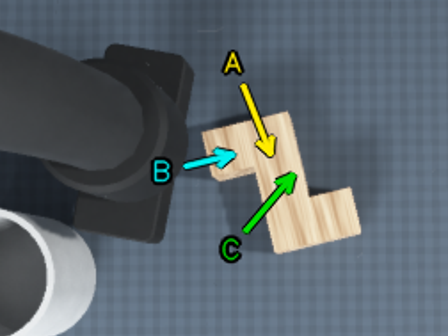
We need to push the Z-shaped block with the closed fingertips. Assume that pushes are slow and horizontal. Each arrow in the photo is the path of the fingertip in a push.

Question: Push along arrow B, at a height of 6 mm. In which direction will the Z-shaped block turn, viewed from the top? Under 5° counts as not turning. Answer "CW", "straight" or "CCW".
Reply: CW
